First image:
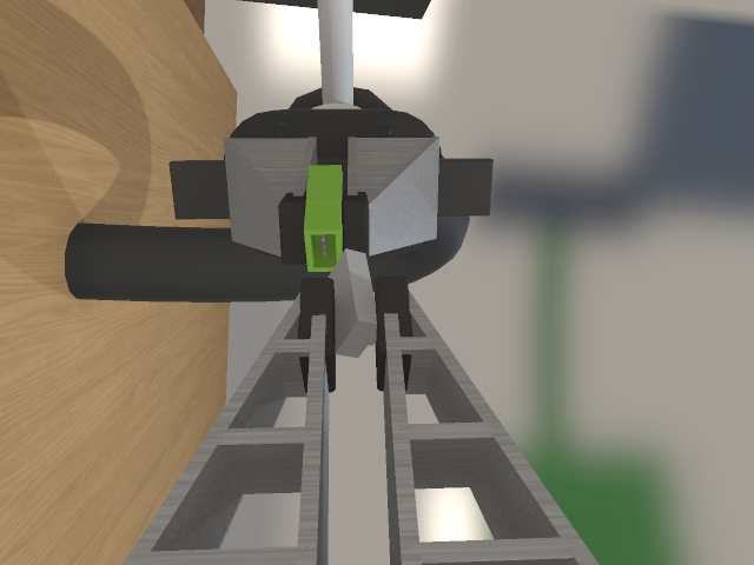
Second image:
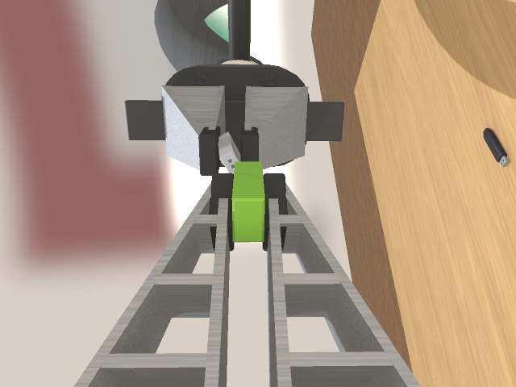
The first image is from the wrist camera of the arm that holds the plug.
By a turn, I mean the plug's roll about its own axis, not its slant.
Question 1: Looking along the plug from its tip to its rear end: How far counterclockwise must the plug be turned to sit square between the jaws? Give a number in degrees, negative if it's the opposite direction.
-26
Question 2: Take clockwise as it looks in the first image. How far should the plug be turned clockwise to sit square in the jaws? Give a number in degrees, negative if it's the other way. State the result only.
-26
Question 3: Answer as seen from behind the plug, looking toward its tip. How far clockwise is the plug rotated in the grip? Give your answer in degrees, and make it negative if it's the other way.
26
